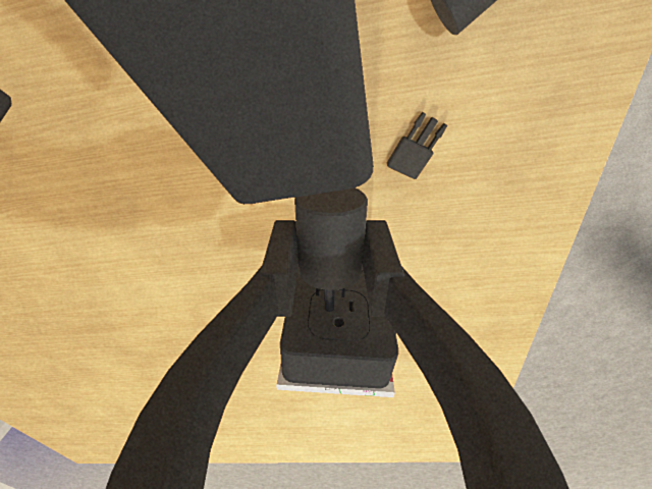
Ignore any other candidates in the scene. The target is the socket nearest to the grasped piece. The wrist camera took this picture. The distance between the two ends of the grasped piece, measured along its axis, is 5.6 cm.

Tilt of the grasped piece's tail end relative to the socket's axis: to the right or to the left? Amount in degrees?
Left, 3°
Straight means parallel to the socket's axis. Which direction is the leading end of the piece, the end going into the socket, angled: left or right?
right
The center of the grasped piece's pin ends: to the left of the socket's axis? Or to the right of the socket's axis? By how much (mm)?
Left, 5.0 mm
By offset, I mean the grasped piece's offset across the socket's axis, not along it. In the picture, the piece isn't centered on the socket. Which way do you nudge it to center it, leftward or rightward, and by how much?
Rightward, 5.0 mm
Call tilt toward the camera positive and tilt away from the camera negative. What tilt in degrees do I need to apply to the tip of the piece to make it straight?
-2°
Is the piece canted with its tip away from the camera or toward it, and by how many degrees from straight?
Tip toward the camera, 2°
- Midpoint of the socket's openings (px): x=338, y=312
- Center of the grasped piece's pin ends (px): x=330, y=300
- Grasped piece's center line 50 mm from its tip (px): x=330, y=209
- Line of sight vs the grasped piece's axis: 45°
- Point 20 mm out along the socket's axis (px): x=341, y=284
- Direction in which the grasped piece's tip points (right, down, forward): [0.00, 0.83, 0.56]
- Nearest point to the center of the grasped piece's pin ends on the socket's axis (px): x=340, y=302
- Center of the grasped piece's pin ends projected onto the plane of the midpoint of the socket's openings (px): x=329, y=310
